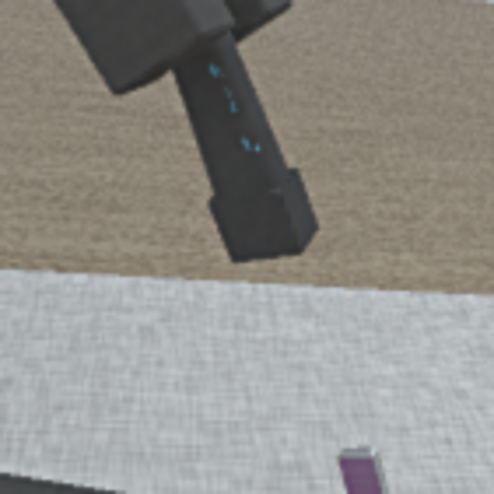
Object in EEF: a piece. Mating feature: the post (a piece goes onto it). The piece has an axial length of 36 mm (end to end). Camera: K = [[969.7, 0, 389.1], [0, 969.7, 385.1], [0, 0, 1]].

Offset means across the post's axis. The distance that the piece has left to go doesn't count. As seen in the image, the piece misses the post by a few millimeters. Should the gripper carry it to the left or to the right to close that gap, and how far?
To the right, 3.1 mm
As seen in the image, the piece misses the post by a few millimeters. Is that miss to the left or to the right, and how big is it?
To the left, 3.1 mm
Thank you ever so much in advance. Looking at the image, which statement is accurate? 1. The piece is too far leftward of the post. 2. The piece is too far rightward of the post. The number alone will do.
1
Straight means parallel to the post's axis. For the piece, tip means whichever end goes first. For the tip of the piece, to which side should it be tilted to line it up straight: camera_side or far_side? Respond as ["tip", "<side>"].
["tip", "camera_side"]
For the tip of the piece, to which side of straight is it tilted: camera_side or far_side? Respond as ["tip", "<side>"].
["tip", "far_side"]
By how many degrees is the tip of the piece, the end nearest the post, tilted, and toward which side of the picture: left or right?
5° to the right
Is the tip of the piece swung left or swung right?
It's swung right.
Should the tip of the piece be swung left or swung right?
It should be swung left.
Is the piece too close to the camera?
No.
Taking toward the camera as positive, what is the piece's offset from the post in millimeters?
-2.0 mm
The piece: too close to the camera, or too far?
Too far
